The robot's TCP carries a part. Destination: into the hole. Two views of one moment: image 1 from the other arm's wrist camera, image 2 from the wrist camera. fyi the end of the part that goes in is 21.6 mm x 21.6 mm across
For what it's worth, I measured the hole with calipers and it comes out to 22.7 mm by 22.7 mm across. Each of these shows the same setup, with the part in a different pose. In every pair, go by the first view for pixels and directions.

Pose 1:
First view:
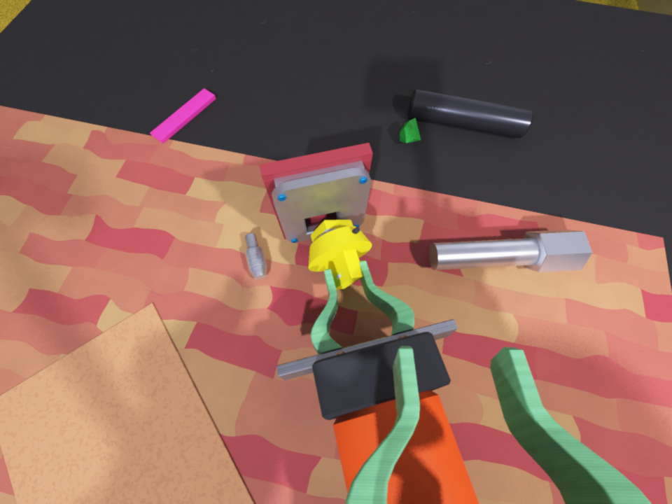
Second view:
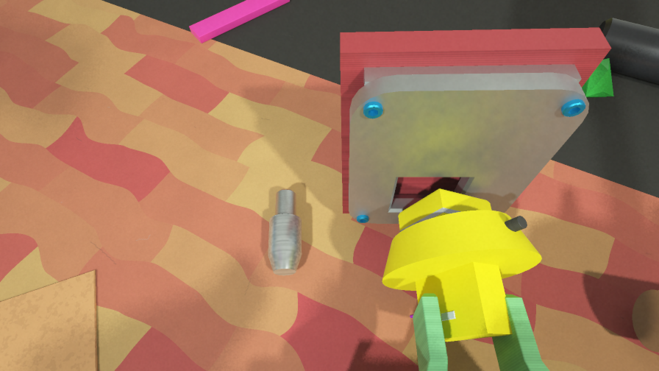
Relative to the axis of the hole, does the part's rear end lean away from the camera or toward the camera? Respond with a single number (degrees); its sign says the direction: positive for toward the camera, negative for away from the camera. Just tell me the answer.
-3

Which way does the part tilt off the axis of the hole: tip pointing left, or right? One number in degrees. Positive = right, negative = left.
-2

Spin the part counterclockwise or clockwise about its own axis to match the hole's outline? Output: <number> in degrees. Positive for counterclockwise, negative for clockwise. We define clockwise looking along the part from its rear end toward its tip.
28
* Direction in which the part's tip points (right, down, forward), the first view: [-0.28, -0.92, 0.29]

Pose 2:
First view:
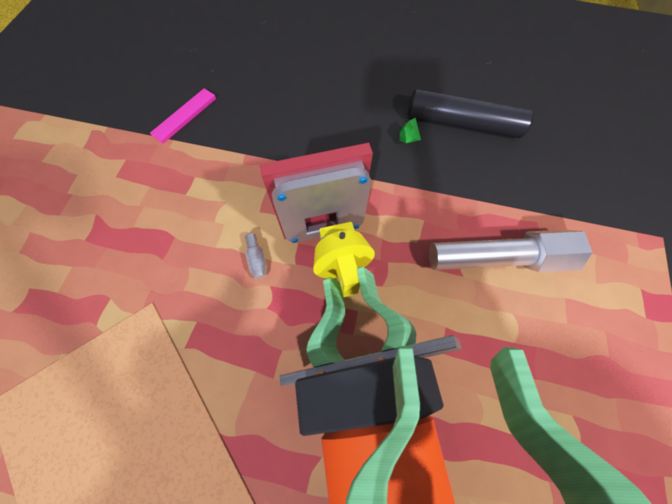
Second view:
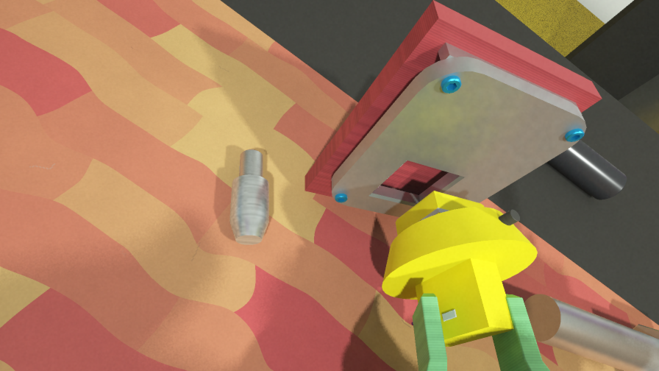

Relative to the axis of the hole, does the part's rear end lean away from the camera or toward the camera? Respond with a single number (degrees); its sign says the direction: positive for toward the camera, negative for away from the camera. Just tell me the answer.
2

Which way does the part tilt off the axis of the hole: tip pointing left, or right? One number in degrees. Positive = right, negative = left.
0

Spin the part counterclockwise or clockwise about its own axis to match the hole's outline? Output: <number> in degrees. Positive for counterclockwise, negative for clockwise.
1
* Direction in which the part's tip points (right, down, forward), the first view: [-0.25, -0.89, 0.38]

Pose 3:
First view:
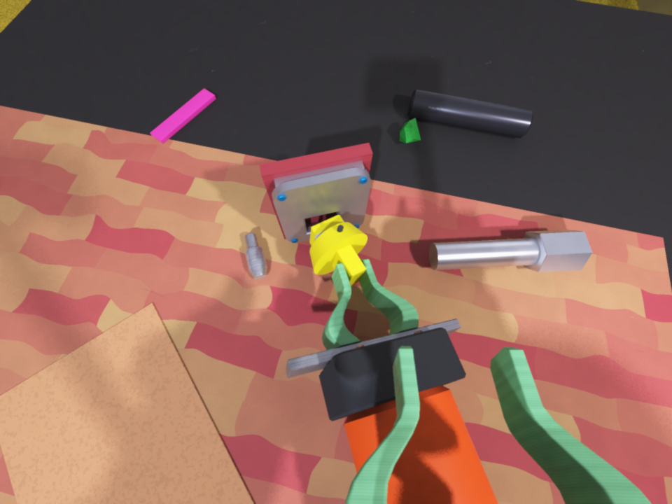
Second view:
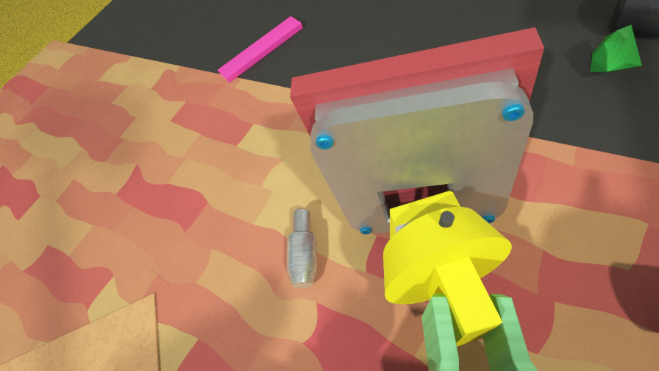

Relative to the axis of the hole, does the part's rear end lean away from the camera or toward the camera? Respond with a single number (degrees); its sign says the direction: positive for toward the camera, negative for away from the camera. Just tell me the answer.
-2

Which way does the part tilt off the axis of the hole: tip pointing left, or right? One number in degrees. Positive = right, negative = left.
-16

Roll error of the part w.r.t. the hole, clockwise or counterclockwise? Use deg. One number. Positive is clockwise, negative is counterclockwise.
8
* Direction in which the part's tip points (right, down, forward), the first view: [-0.51, -0.81, 0.29]

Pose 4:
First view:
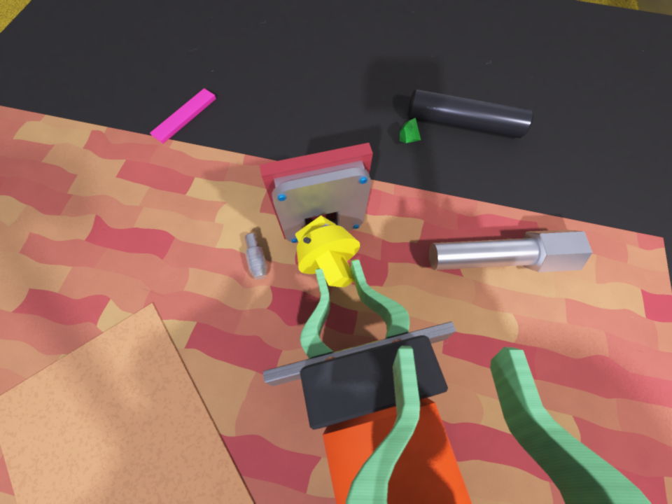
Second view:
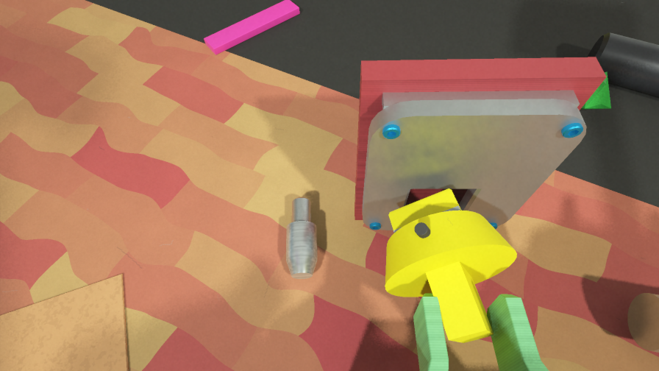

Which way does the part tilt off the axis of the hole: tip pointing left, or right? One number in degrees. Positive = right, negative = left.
-12

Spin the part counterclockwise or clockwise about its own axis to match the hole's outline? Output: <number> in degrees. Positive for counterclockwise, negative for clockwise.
-26
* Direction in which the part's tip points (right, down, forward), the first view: [-0.45, -0.84, 0.32]
